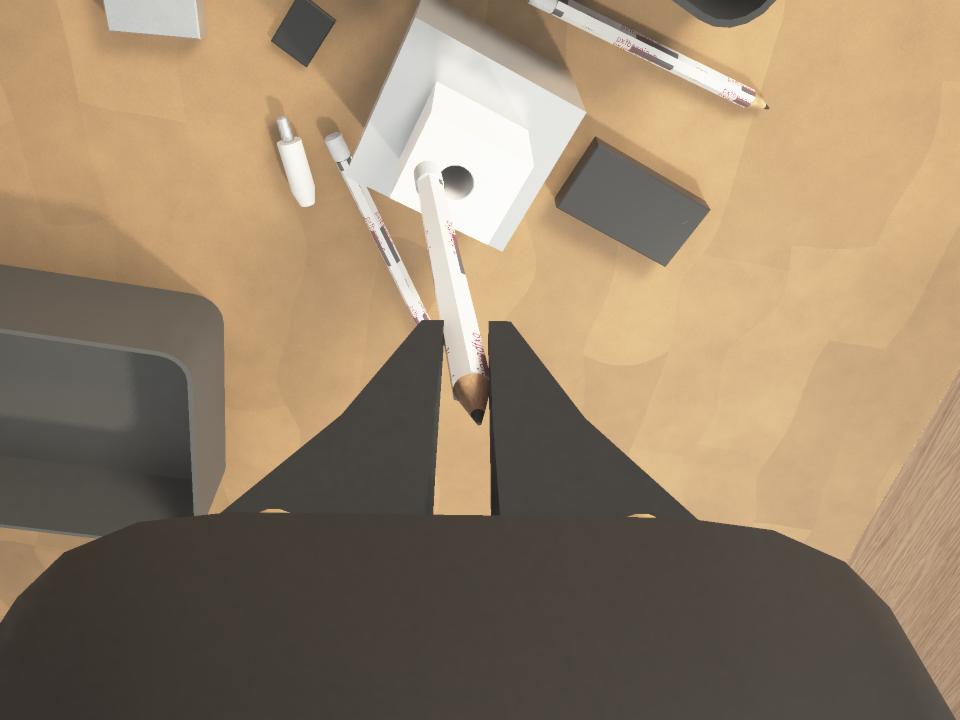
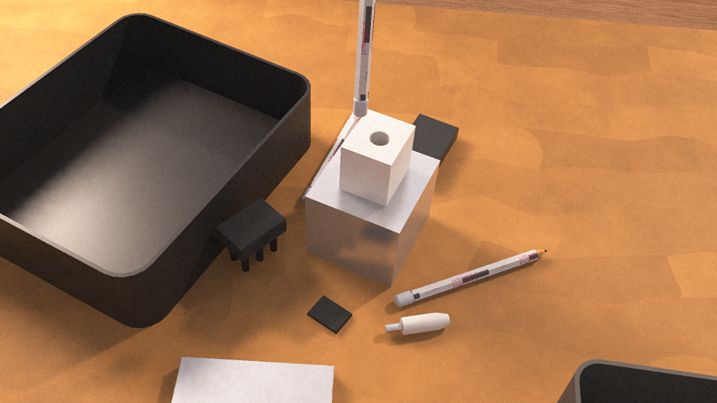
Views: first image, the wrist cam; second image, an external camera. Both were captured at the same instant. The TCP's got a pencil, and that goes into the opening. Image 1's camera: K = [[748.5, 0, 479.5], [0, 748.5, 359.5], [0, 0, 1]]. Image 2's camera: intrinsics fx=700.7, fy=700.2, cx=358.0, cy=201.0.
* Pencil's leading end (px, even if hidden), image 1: (426, 172)
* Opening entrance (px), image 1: (455, 183)
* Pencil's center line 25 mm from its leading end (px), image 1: (434, 207)
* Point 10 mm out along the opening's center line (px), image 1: (454, 195)
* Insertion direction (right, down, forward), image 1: [0.00, -0.57, 0.82]
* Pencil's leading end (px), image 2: (360, 114)
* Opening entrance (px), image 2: (379, 138)
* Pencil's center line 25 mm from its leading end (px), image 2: (362, 75)
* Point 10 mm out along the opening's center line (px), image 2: (381, 125)
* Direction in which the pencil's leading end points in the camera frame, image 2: [-0.05, 0.75, 0.66]
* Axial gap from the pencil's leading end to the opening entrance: 0.0254 m
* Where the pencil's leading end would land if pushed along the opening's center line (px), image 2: (357, 147)
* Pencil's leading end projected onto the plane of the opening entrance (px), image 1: (431, 143)
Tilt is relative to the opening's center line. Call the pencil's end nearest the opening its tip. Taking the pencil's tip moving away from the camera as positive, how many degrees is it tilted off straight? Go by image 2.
-8°
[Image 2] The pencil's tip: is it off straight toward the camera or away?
Toward, by 8°.
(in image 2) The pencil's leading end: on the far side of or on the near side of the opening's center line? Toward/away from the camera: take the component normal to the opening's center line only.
Near side
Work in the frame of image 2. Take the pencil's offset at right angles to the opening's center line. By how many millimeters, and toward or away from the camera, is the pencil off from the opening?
8.9 mm toward the camera.
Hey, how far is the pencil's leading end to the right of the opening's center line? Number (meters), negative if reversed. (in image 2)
-0.0124
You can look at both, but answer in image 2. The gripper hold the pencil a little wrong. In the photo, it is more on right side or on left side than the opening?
Left side
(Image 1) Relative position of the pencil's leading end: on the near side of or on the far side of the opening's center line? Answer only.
Near side
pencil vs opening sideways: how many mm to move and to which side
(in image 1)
9.0 mm, right
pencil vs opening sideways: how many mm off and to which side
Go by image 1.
9.0 mm, left
